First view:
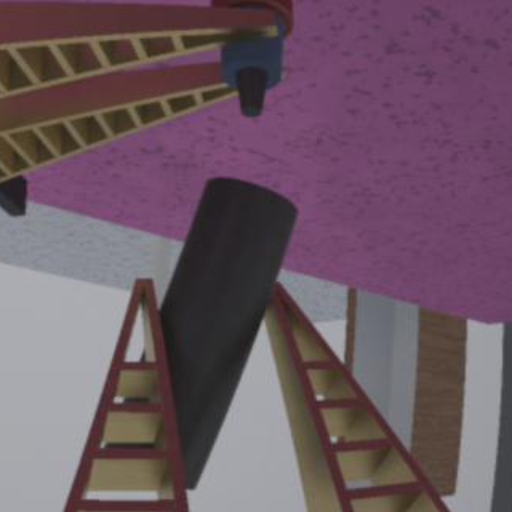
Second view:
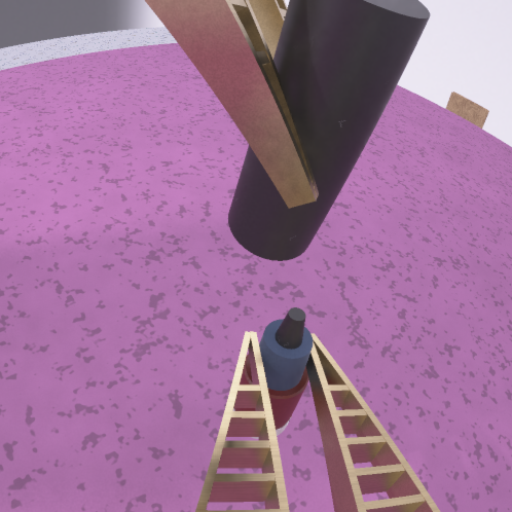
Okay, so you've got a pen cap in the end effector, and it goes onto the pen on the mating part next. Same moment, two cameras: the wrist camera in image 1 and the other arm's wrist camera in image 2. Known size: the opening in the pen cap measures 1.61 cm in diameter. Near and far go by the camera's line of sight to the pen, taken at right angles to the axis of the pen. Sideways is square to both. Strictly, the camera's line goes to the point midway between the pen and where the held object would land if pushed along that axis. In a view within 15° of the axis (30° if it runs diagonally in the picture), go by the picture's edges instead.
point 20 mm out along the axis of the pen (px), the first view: (248, 196)
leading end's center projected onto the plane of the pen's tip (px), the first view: (255, 84)
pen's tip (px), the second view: (297, 314)
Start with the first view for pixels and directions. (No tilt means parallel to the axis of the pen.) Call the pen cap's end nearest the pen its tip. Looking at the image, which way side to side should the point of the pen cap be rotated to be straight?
Left
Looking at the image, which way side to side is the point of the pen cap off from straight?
Right
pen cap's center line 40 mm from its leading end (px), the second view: (336, 65)
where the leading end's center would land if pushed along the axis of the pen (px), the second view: (252, 306)
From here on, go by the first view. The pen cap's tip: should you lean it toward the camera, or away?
away
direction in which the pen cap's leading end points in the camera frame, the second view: [-0.08, 0.48, 0.87]
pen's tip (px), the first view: (251, 112)
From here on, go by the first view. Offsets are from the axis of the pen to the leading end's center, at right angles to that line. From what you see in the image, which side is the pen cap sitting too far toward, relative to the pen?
The right
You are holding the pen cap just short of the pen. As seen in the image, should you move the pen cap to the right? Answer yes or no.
No
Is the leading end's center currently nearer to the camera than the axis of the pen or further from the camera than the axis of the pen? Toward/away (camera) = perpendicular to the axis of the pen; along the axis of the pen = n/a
nearer
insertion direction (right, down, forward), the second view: [-0.03, 0.71, 0.71]
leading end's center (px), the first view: (252, 197)
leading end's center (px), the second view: (270, 225)
